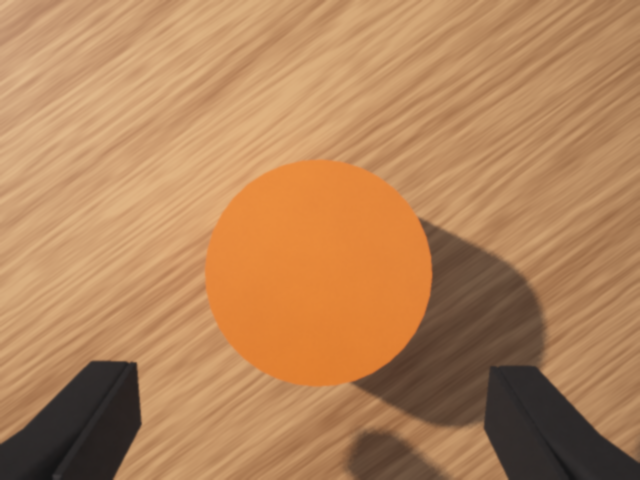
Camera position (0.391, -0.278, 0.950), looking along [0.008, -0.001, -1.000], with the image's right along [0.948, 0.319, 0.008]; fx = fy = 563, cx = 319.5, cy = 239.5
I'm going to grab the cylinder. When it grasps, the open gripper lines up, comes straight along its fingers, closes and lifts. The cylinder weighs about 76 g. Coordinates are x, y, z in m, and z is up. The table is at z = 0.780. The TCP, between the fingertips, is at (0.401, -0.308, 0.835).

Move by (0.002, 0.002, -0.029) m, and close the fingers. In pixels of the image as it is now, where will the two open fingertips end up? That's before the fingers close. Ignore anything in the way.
(186, 356) and (463, 360)

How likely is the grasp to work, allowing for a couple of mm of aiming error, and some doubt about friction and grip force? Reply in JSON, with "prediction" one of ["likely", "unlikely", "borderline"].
{"prediction": "unlikely"}

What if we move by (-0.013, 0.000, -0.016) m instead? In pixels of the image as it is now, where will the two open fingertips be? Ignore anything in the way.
(109, 357) and (414, 360)

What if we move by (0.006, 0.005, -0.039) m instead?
(212, 342) and (470, 346)

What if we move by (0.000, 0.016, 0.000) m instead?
(164, 320) and (510, 324)

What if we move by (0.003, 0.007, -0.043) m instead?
(206, 329) and (459, 333)

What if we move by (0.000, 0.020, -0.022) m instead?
(194, 290) and (485, 294)
